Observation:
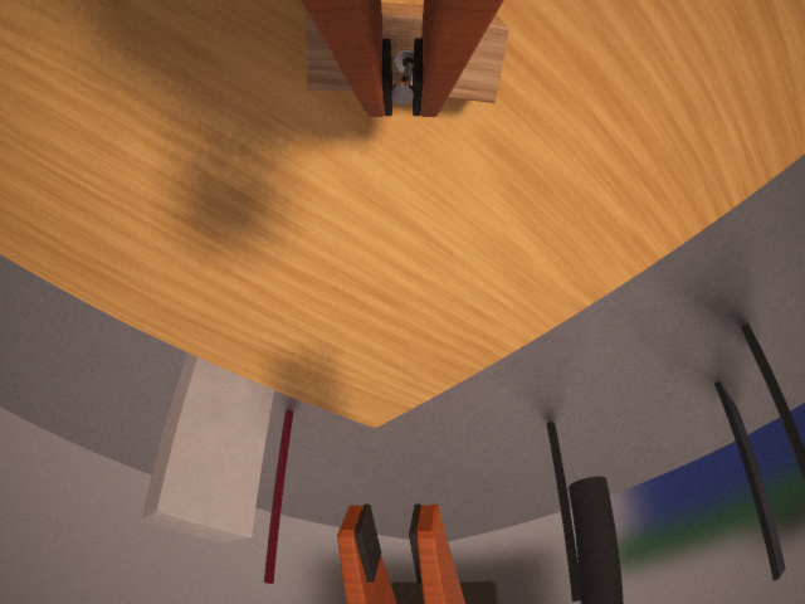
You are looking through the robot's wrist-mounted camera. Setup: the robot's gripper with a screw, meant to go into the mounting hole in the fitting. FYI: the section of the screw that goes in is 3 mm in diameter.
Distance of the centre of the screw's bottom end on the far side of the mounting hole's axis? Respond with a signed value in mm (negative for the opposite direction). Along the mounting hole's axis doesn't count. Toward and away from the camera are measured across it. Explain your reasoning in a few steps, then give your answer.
Tip at [409, 66], mounting hole at [407, 62]
Gap along the axis ≈ 6.5 mm
Pushed straight in, it lands at [409, 61]
Its miss has a component of 0.3 px closer to the camera
Scale that way ≈ 2.5 px/mm
Offset = 0.3 / 2.5 = 0.1 mm
Answer: -0.1

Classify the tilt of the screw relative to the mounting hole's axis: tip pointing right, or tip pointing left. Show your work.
Tip at [409, 66]
20 mm back along its center line: [403, 88]
If it were straight, that would be at [410, 85]
The difference has a component of 6.9 px left
At about 3.19 px/mm, that's 6.9 / 3.19 = 2.2 mm
Its back end leans asin(2.2 / 20) = 6° that way, so its tip points right
Answer: Right
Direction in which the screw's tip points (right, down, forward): [0.10, -0.78, 0.62]
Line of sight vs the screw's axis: 21°
